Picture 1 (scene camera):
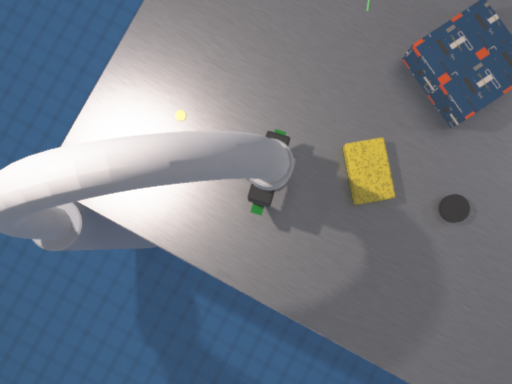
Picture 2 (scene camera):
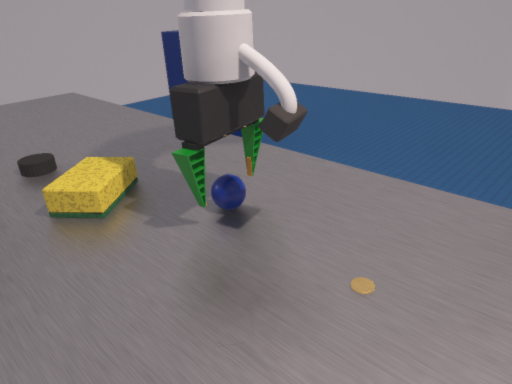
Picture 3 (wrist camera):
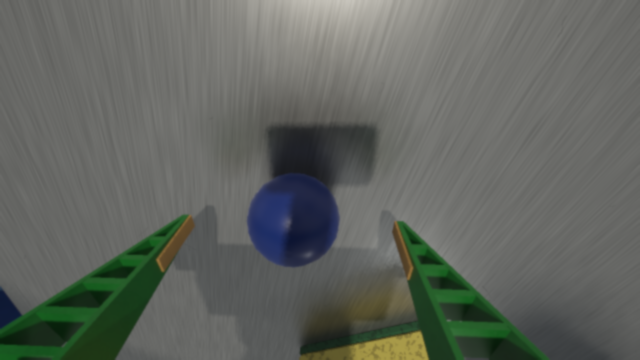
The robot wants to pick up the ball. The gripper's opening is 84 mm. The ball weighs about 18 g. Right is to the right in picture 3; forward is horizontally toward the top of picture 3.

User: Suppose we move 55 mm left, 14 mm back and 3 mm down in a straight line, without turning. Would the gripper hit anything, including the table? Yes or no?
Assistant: Yes
